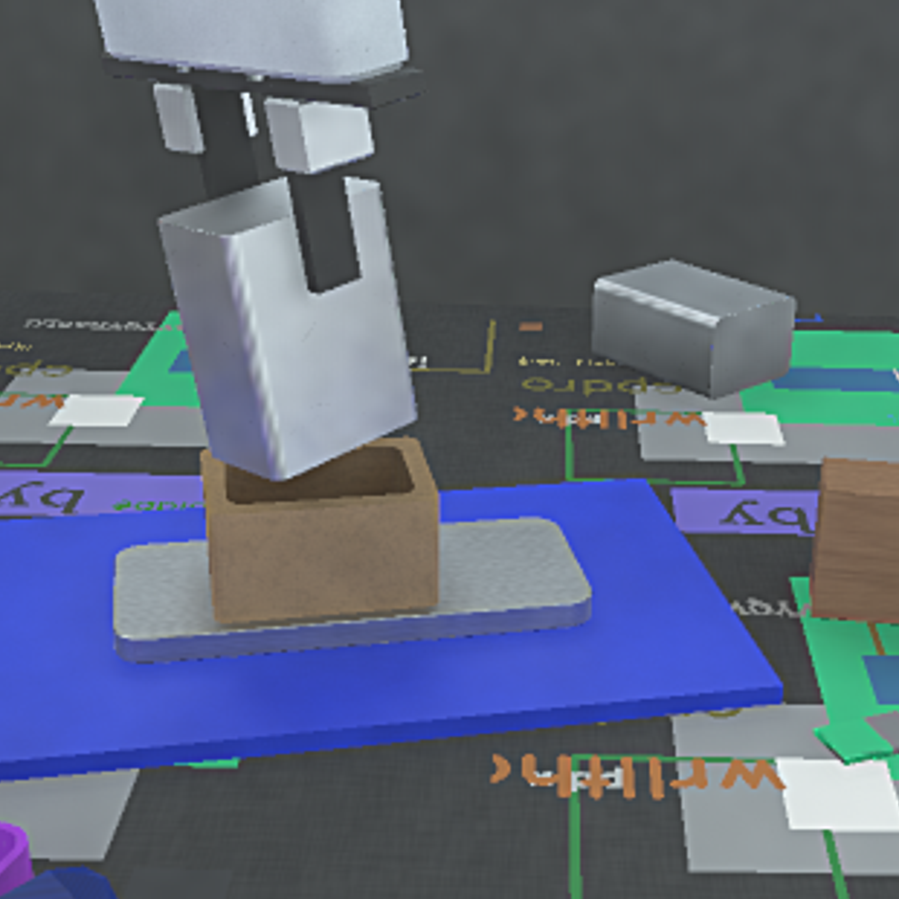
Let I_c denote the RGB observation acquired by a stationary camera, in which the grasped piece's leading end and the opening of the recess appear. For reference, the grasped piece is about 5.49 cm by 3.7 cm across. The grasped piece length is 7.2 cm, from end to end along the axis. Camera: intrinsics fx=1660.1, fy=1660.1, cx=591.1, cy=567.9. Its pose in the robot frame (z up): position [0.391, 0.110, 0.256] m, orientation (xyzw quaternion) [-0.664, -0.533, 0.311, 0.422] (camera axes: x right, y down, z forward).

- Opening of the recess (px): (317, 473)
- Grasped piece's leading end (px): (315, 435)
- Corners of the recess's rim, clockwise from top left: (221, 455), (399, 445), (416, 493), (227, 505)
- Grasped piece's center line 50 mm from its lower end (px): (284, 276)
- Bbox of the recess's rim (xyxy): [221, 445, 416, 505]
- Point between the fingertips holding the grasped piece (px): (290, 274)
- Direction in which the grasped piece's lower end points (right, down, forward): [0.10, 0.88, 0.47]
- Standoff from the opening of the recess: 13 mm
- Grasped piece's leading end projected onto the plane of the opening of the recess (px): (317, 473)
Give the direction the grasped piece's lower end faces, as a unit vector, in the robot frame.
[0.01, 0.14, -0.99]
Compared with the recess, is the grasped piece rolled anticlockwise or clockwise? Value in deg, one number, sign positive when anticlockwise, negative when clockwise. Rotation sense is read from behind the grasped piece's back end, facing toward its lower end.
32
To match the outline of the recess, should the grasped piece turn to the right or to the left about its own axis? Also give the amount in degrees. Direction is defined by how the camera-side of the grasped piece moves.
Left, 32 deg
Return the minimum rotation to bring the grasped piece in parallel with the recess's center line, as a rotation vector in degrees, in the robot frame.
[-8, 1, 0]
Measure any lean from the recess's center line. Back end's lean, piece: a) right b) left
b
